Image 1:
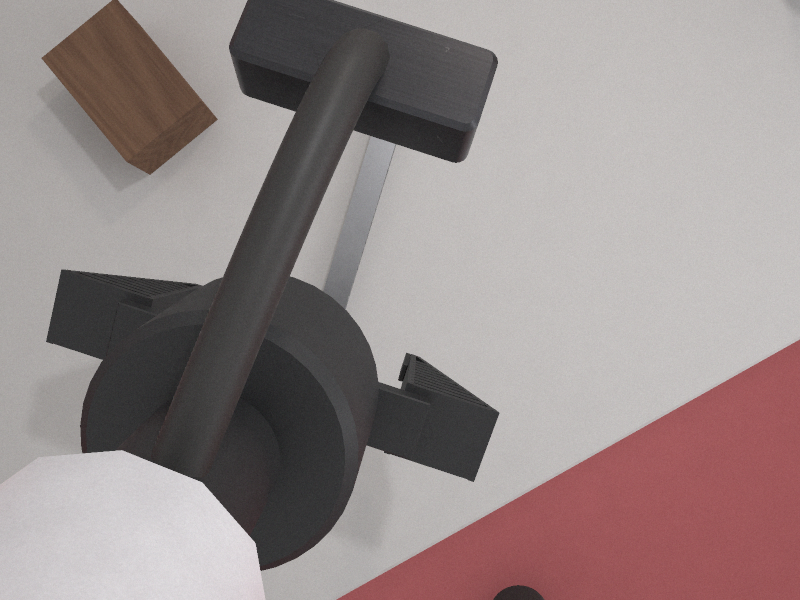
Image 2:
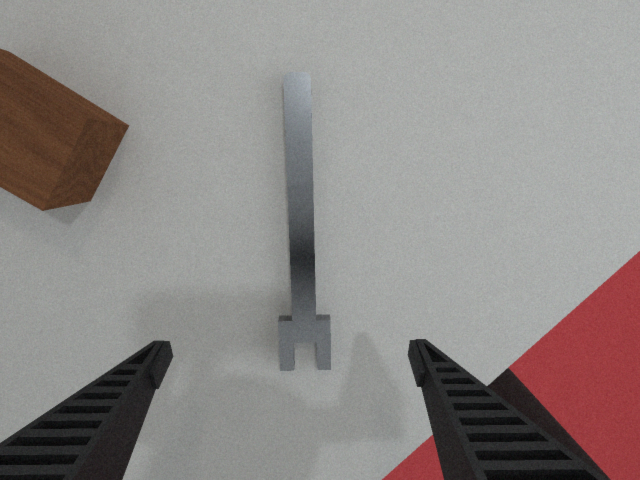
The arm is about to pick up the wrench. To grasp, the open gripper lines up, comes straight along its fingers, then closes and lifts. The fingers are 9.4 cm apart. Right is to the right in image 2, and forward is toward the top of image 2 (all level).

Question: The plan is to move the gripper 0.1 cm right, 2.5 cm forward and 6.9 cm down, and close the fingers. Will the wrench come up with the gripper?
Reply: Yes.

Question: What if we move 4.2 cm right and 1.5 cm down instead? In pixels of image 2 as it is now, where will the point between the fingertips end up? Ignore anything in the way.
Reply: (389, 330)

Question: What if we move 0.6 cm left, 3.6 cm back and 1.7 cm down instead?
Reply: (281, 400)
